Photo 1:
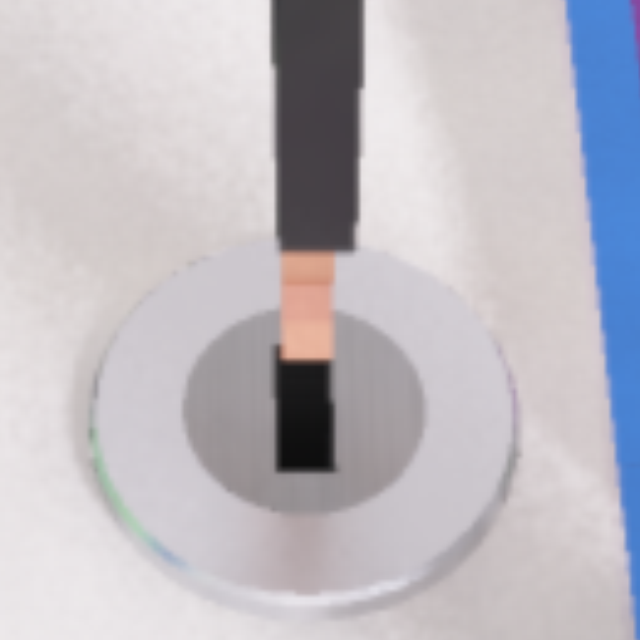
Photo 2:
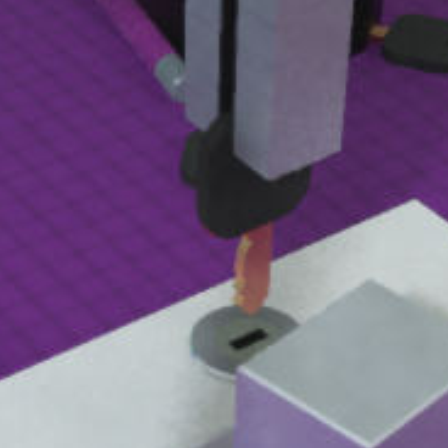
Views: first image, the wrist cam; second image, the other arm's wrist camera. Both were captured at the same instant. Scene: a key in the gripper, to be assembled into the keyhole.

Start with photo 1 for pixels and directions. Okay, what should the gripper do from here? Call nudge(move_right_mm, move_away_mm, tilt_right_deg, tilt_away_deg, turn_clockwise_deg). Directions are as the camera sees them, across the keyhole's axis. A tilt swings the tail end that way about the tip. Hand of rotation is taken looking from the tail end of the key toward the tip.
nudge(0.0, 0.1, 0, 0, 0)
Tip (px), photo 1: x=305, y=335
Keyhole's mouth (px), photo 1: x=304, y=408
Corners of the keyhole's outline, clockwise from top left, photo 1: x=273, y=346, x=331, y=345, x=336, y=472, x=276, y=473
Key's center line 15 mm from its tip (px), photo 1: x=308, y=164
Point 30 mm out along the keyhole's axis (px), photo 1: x=310, y=65
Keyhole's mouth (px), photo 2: x=248, y=339
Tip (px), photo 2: x=249, y=310
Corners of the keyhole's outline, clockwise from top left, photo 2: x=227, y=343, x=259, y=328, x=269, y=336, x=237, y=351
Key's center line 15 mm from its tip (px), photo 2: x=252, y=244
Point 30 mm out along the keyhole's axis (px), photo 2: x=254, y=208
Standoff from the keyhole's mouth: 7.2 mm
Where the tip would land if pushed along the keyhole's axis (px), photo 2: x=248, y=339
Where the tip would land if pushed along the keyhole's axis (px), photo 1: x=304, y=409
